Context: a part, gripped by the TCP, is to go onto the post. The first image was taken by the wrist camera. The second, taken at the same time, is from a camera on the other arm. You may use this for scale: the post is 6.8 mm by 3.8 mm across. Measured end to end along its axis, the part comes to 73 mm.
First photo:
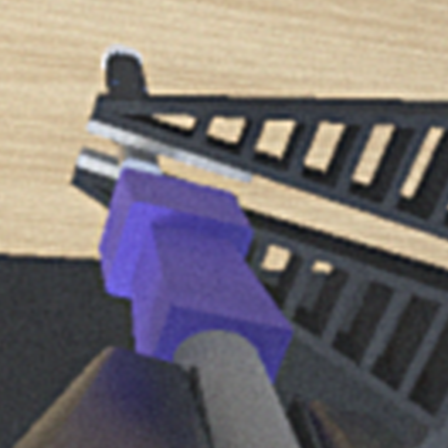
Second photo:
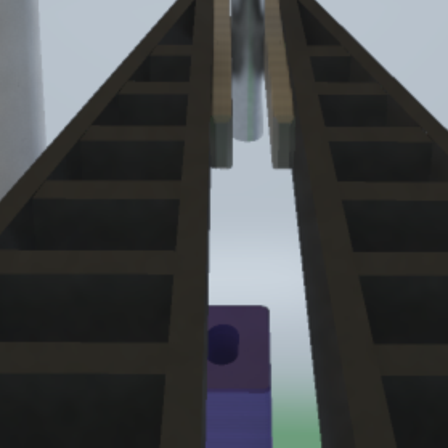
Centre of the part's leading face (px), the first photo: [165, 221]
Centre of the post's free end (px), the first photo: [140, 173]
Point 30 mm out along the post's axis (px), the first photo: [151, 240]
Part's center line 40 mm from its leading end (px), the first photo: [221, 380]
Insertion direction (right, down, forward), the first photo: [-0.01, -0.47, 0.88]
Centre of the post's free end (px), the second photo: [246, 126]
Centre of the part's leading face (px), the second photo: [222, 343]
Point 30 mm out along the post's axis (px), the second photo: [244, 342]
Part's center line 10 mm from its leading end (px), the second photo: [224, 415]
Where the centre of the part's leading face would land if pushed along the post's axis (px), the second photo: [223, 130]
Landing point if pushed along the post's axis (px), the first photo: [152, 159]

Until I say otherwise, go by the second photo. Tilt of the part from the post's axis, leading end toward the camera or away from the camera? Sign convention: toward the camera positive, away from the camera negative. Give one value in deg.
-5

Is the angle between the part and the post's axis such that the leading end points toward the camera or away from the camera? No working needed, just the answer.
Away

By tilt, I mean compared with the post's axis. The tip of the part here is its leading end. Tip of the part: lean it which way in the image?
Right

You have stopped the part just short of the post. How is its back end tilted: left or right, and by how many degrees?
Right, 2°

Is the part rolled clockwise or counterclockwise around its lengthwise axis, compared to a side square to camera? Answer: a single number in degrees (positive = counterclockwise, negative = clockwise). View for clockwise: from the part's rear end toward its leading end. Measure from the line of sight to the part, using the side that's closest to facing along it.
+3

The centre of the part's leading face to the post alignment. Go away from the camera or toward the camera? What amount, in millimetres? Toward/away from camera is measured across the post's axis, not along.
Away, 1.0 mm

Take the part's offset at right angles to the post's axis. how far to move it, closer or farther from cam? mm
farther, 1.0 mm

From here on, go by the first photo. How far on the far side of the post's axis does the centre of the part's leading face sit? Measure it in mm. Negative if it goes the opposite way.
-1.9

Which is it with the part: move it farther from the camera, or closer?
Move it farther from the camera, 1.9 mm.
